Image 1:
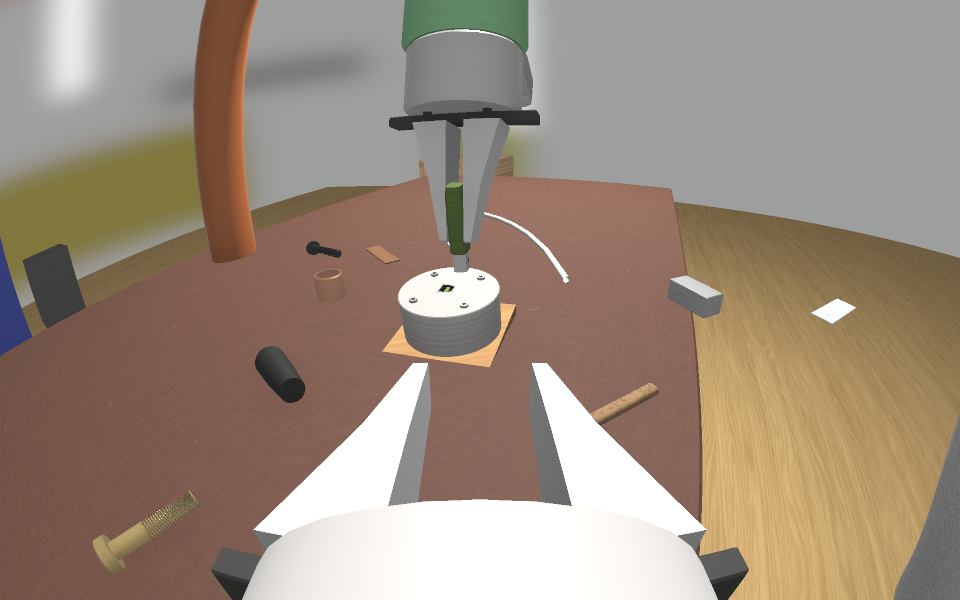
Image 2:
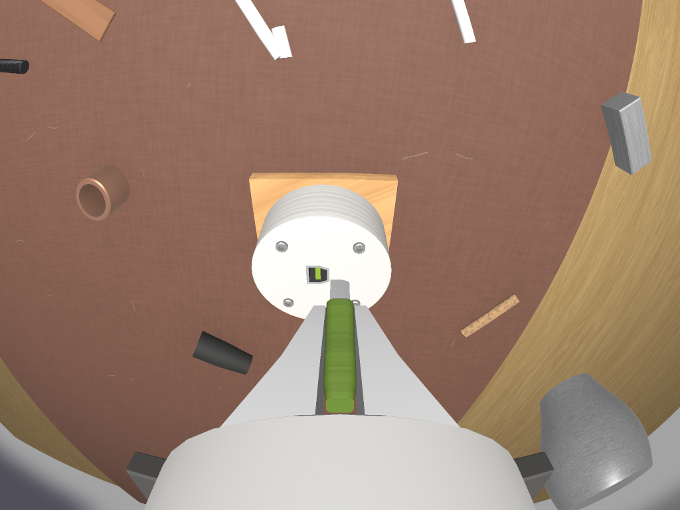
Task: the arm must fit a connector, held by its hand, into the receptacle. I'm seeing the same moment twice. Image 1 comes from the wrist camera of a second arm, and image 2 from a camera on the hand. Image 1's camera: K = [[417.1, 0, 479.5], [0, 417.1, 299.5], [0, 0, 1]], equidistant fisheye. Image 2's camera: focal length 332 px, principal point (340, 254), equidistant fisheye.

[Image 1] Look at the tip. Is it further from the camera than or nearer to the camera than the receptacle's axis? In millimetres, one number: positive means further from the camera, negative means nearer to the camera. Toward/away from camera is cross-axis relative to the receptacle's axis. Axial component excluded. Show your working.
Image 1: tip at (462, 269), receptacle at (446, 288)
Image 2: tip at (340, 286), receptacle at (317, 275)
Let g be the gap along the axis, d the offset away from image 1's camera, and s the offset to the right in image 1
s ≈ 10.3 mm
In image 1 it looks 9.9 mm out along the axis: 0.88 g + 0.48 d - 0.01 s = 9.9
In image 2 it looks 3.9 mm out along the axis: 0.68 g - 0.66 d - 0.33 s = 3.9
Solving: g = 11.1 mm, d = 0.4 mm
Answer: 0.4
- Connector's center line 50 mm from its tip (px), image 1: (454, 186)
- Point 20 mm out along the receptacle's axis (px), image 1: (443, 257)
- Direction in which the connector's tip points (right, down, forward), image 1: [0.06, 0.86, 0.50]
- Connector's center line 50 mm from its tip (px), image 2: (339, 403)
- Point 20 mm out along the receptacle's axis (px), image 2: (315, 310)
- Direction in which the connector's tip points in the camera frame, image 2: [0.00, -0.63, 0.78]
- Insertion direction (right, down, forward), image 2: [0.00, -0.63, 0.78]
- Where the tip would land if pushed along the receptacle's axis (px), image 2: (340, 267)
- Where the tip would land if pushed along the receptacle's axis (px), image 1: (463, 286)
